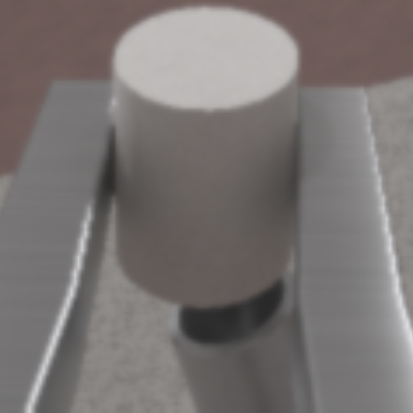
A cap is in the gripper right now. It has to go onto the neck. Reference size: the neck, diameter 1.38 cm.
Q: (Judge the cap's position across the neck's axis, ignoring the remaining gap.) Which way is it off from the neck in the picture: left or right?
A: Left
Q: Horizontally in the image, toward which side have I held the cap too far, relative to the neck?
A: The left.
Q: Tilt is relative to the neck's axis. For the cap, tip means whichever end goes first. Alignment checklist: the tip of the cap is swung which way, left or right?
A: left
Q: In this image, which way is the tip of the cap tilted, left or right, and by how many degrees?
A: Left, 17.0 degrees
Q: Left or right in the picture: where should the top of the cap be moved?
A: Left
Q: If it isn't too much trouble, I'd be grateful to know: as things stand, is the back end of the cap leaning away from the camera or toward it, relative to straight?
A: Toward
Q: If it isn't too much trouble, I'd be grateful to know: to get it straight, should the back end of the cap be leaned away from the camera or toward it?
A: Away
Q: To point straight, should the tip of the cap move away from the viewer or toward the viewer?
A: toward
